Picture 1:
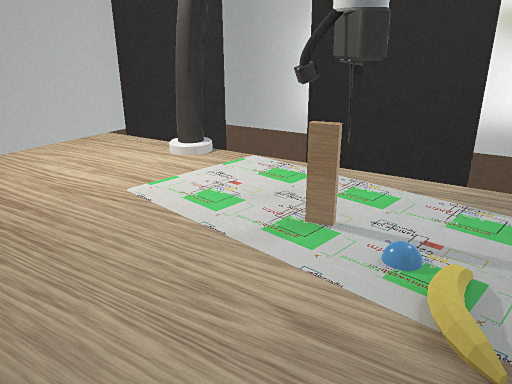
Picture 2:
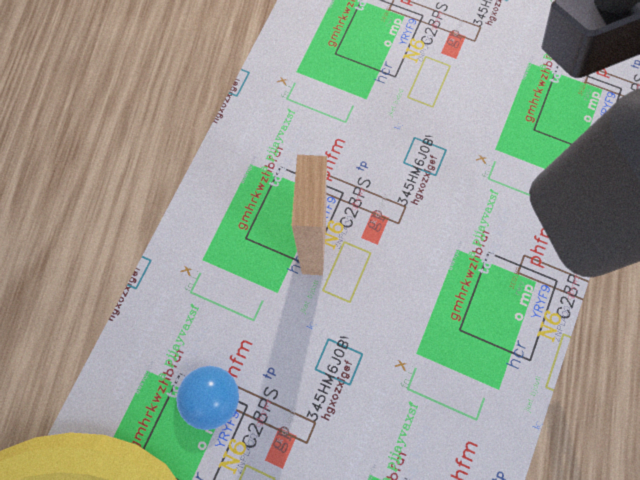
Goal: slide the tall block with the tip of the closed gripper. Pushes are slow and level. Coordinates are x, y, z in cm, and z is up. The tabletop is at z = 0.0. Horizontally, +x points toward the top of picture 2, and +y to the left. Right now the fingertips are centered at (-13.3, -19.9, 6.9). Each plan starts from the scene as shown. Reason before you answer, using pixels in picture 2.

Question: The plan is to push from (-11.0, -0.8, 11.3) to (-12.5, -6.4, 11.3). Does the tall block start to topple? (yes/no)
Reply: Center of mass: (312, 225)
Path: (222, 174) to (334, 203)
The push is 11.3 cm up, and the edge of the base is 0.8 cm past the center of mass.
Tipping takes table friction over about 0.1, and most tables have more.
Answer: yes

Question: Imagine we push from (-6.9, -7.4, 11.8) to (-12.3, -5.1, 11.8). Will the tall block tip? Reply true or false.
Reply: Center of mass: (312, 225)
Path: (355, 94) to (307, 197)
The push is 11.8 cm up, and the edge of the base is 1.3 cm past the center of mass.
Tipping takes table friction over about 0.1, and most tables have more.
Answer: true
